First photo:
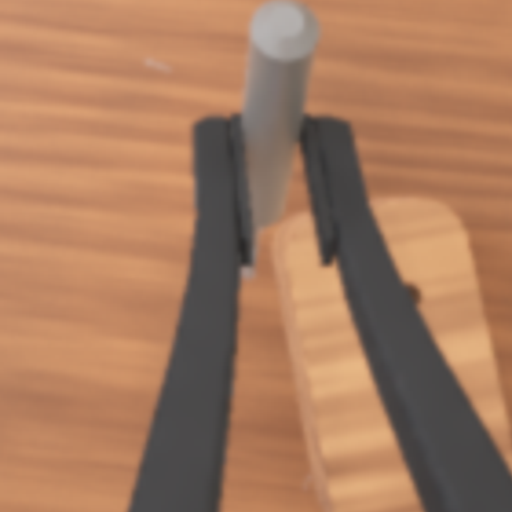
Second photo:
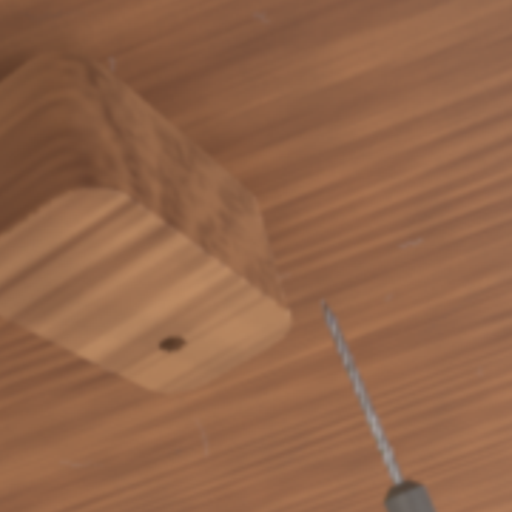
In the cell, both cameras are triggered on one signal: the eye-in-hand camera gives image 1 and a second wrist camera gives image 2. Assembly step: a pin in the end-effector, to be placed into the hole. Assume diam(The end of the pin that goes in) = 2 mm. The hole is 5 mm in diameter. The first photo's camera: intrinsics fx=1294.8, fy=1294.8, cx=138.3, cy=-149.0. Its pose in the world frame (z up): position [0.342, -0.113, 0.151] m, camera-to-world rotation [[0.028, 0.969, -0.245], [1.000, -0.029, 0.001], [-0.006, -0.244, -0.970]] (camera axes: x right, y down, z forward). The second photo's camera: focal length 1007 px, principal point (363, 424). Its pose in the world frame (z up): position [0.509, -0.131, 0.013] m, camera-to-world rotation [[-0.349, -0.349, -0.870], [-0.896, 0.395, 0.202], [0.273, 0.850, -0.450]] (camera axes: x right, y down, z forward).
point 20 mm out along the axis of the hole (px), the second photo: (193, 436)
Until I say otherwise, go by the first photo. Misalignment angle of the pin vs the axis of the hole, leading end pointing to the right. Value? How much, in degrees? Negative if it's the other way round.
0.9
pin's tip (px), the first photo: (246, 279)
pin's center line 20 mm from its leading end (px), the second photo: (364, 400)
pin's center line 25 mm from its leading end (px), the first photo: (254, 231)
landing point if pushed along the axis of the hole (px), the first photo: (245, 278)
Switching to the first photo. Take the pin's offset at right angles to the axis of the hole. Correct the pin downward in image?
Yes
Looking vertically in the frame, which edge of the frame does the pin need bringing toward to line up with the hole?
The bottom edge
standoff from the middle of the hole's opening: 3 mm
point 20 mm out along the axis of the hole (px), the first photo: (432, 307)
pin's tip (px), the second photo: (322, 300)
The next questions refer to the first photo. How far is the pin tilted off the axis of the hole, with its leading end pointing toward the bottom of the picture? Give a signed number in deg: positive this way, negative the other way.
21.3
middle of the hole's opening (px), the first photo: (408, 297)
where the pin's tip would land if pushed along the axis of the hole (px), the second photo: (318, 289)
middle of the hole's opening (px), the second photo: (172, 344)
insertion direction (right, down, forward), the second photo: [-0.27, -0.85, 0.45]
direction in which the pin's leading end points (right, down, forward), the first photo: [0.02, 0.58, 0.81]
